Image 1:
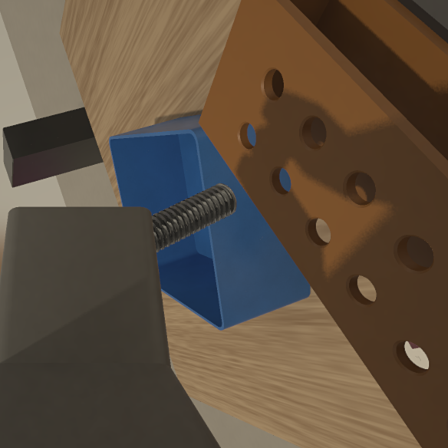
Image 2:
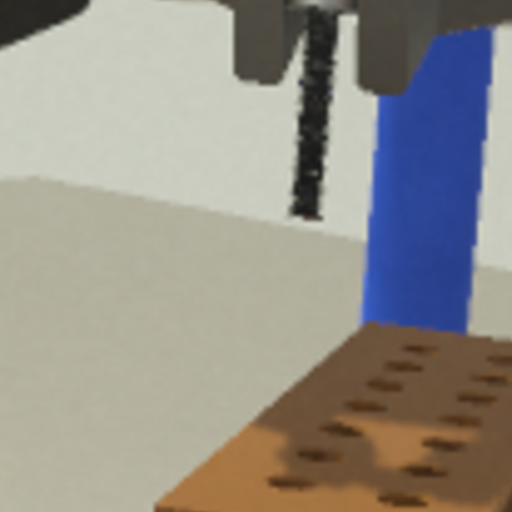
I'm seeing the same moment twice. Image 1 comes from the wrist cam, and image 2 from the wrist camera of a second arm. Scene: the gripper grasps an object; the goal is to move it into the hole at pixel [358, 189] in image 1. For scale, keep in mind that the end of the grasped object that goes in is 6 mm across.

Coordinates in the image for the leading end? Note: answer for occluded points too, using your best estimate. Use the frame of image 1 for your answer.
(225, 198)
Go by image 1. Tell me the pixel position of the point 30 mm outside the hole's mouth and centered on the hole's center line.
(228, 233)
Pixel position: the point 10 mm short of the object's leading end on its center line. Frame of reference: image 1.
(178, 221)
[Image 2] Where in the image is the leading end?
(304, 219)
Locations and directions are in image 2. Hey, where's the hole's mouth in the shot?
(343, 429)
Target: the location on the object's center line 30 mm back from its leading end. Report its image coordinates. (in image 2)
(322, 21)
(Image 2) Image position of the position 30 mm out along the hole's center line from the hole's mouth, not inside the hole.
(359, 237)
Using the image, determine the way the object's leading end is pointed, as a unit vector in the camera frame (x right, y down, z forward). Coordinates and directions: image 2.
[-0.09, 0.99, 0.10]
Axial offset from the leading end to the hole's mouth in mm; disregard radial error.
32 mm
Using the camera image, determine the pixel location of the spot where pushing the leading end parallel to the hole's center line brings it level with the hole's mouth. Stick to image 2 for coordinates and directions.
(288, 425)
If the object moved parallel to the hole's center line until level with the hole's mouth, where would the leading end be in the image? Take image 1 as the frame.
(375, 150)
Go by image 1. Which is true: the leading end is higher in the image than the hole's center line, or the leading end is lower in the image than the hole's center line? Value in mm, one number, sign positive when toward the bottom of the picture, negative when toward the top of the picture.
-6
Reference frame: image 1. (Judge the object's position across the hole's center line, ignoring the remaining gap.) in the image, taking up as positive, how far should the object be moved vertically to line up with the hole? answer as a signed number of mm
-6 mm
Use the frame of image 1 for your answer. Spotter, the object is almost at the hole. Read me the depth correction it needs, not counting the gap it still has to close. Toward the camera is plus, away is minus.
-6 mm
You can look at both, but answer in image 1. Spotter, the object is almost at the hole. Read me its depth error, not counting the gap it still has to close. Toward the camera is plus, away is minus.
+6 mm
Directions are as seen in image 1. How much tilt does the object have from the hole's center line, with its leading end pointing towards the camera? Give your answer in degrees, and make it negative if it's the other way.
-5
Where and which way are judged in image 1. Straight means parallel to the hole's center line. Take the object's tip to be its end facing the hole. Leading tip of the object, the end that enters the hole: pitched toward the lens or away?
Away
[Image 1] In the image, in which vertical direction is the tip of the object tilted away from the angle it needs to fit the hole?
Up
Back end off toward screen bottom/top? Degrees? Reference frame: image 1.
Toward screen bottom, 8°
